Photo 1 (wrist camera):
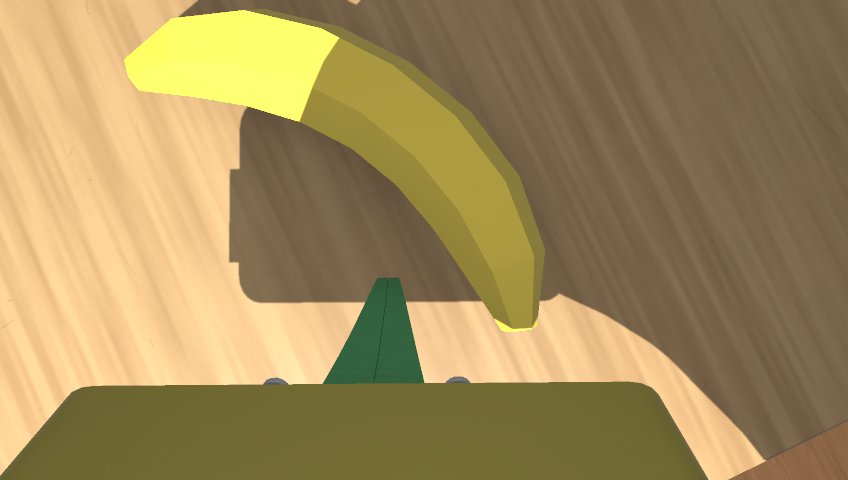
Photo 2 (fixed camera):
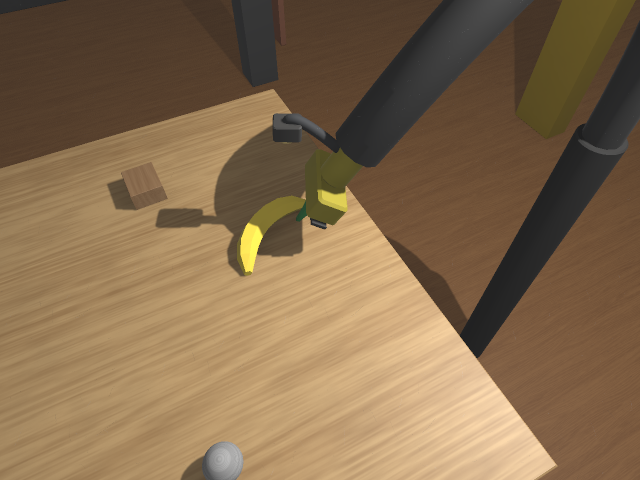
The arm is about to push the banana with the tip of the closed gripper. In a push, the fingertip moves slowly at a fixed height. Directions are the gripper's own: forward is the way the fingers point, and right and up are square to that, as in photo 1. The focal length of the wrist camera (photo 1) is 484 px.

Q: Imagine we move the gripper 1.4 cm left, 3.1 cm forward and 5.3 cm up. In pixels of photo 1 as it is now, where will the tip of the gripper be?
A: (345, 93)

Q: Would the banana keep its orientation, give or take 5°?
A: Yes.

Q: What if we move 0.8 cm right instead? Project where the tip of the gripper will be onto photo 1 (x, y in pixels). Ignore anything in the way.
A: (412, 283)

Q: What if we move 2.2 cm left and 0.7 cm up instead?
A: (318, 264)

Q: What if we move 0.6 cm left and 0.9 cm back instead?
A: (368, 299)

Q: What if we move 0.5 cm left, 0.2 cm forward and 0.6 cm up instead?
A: (374, 263)
